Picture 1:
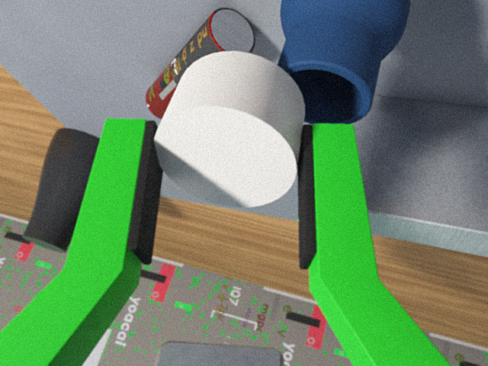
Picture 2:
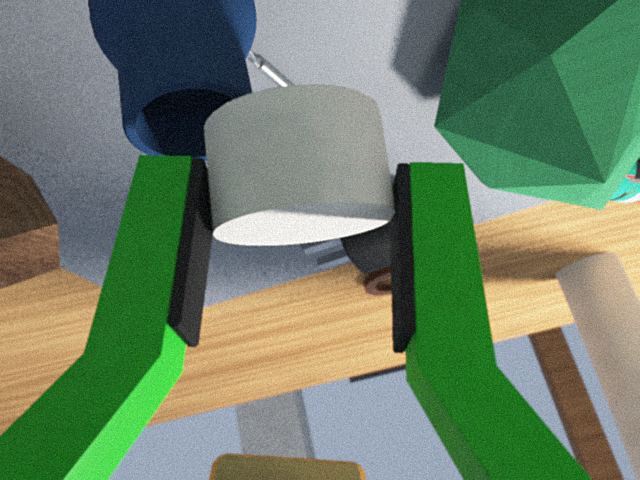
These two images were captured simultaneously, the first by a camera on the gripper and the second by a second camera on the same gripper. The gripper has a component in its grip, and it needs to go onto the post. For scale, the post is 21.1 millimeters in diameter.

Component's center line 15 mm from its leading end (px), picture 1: [225, 157]

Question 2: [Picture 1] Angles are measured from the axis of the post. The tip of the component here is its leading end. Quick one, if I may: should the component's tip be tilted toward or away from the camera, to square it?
Toward

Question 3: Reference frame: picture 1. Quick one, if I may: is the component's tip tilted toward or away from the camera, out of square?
Away
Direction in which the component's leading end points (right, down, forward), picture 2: [-0.12, -0.98, 0.17]
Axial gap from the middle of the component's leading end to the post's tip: 5.0 mm
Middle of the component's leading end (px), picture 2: [293, 123]
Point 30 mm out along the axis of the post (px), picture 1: [283, 231]
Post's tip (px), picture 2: [192, 126]

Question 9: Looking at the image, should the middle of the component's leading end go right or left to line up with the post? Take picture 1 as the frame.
Right

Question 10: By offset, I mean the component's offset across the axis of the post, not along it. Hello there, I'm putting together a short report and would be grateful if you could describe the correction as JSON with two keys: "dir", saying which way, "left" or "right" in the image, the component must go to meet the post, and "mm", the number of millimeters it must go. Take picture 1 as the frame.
{"dir": "right", "mm": 15.2}
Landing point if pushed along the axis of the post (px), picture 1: [247, 88]
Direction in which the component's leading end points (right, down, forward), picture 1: [0.18, -0.76, 0.62]
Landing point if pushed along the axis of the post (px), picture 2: [287, 98]
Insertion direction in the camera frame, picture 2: [-0.22, -0.88, 0.41]
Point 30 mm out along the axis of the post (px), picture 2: [218, 299]
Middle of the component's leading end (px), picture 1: [240, 107]
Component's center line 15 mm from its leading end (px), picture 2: [304, 217]

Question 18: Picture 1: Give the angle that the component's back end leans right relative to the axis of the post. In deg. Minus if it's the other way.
4

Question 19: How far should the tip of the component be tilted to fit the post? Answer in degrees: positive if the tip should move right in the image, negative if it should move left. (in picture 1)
+4°

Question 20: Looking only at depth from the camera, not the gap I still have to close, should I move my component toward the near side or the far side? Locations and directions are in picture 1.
Toward the near side.
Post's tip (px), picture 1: [319, 98]
